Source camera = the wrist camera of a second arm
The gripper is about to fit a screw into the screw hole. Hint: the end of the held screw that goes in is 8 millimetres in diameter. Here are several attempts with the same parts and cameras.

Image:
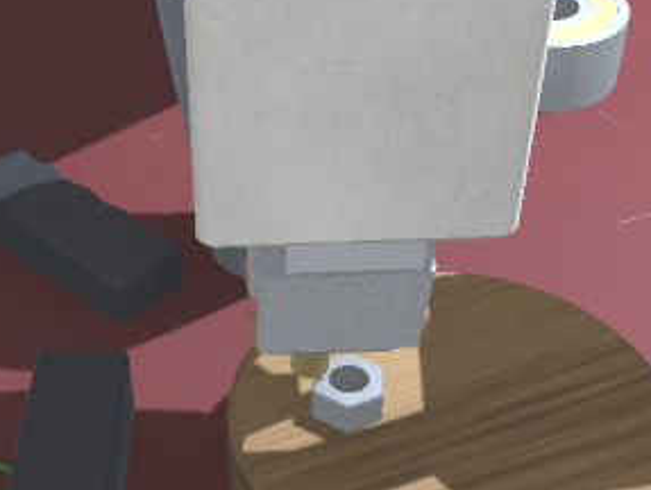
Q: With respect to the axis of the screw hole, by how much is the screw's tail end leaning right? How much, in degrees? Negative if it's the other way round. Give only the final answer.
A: 0.0
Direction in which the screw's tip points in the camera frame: [0.03, 0.68, 0.73]
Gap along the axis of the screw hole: 1.1 mm

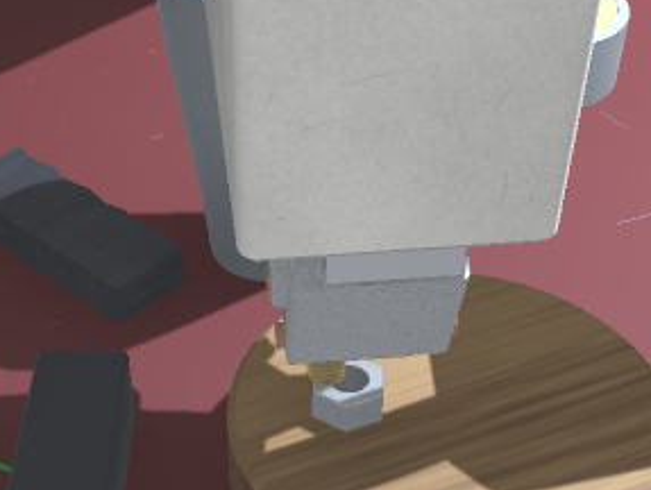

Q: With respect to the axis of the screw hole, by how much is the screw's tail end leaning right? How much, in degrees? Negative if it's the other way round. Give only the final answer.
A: 0.0
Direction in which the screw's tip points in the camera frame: [0.03, 0.68, 0.73]
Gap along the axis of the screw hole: 0.2 mm

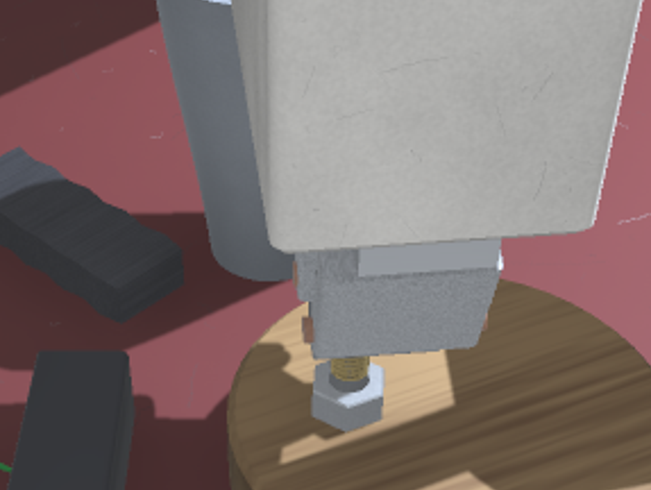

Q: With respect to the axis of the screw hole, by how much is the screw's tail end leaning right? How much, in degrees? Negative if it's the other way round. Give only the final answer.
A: 0.0
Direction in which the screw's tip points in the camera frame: [0.03, 0.68, 0.73]
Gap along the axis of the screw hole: 2.6 mm
